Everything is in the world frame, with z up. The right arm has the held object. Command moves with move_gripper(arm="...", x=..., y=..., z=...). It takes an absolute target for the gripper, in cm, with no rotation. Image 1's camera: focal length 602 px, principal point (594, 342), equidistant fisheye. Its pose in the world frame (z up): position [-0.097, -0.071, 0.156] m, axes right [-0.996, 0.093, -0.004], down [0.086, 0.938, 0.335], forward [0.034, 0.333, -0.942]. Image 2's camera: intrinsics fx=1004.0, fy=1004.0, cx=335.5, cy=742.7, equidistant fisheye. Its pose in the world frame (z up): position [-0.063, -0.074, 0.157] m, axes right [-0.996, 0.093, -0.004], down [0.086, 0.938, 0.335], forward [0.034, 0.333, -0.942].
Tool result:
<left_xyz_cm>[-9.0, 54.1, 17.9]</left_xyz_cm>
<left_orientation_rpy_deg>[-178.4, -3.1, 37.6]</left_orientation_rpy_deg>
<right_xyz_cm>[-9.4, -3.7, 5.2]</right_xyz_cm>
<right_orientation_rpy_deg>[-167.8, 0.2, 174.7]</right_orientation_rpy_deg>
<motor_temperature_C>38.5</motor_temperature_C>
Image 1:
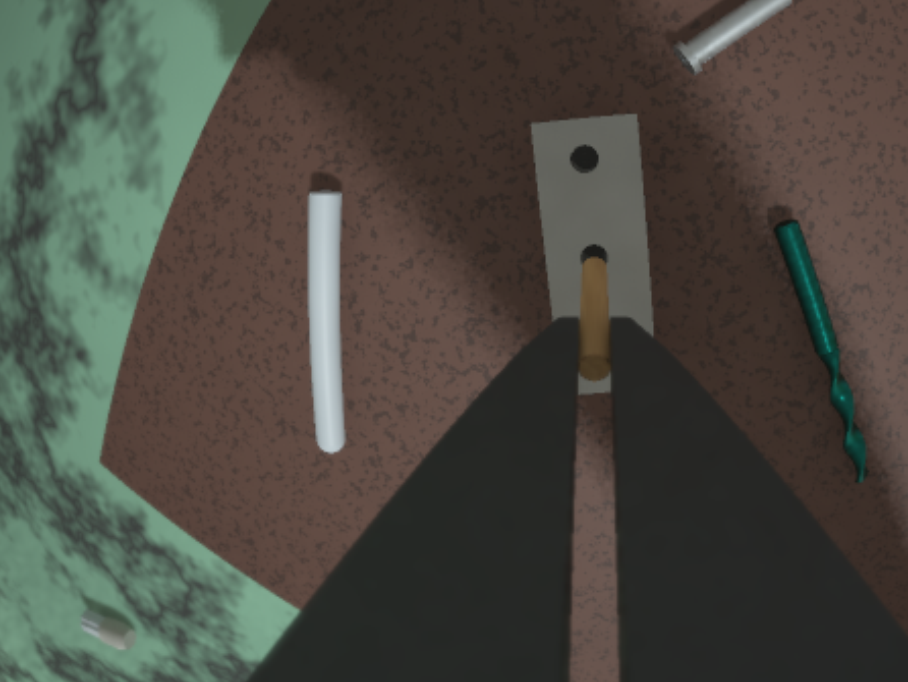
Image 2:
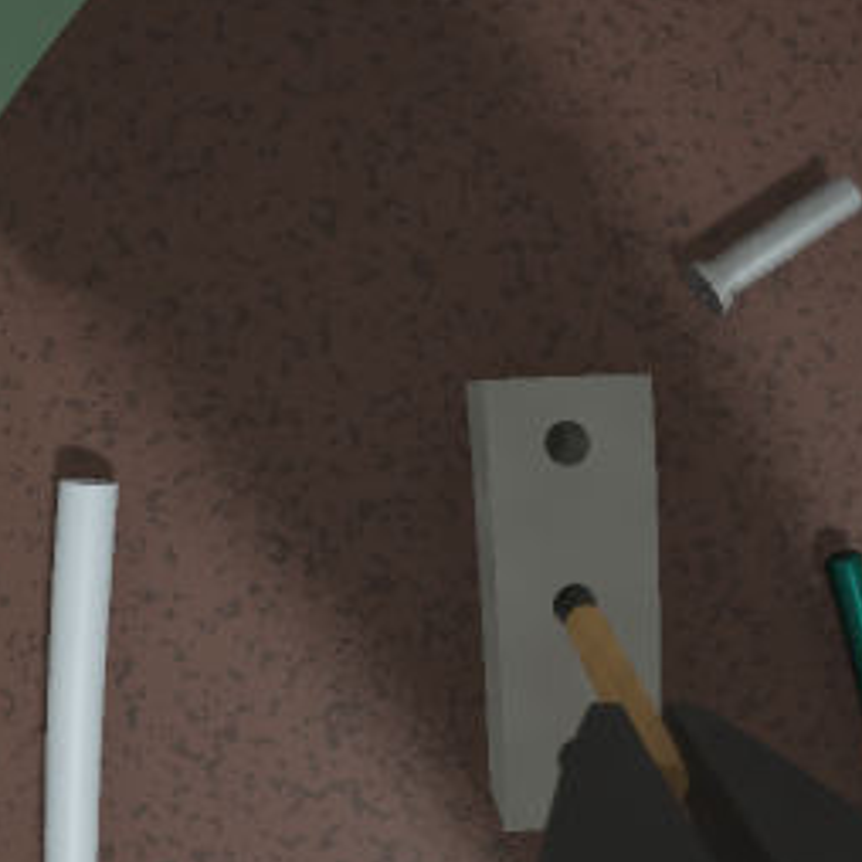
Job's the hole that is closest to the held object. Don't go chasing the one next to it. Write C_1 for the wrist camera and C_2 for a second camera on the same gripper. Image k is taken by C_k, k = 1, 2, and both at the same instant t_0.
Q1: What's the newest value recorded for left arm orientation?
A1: [-178.4, -3.1, 37.6]
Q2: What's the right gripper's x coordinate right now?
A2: -9.4 cm
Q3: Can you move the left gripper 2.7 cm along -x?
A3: move_gripper(arm="left", x=-11.7, y=54.1, z=17.9)
